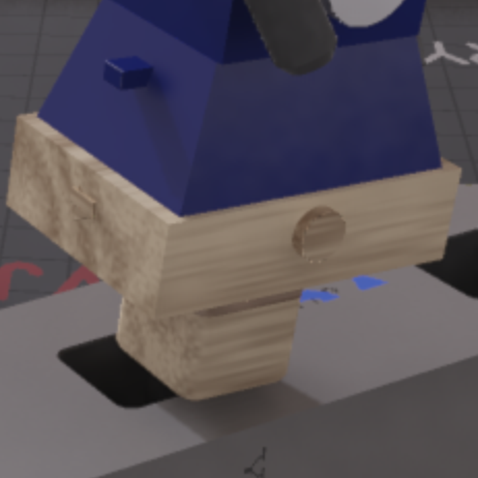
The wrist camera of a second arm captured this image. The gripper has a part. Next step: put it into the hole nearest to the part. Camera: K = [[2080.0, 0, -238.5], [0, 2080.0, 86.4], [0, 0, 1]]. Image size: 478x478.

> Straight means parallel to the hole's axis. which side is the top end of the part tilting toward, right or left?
right
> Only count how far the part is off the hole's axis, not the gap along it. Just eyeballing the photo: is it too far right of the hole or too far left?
It's too far right.
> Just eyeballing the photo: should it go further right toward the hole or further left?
It should go further left.
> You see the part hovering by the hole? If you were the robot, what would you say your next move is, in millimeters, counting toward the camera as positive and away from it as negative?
-3.5 mm
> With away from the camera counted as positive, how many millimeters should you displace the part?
3.5 mm
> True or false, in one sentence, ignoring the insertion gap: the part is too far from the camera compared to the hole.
False, it is not too far from the camera.
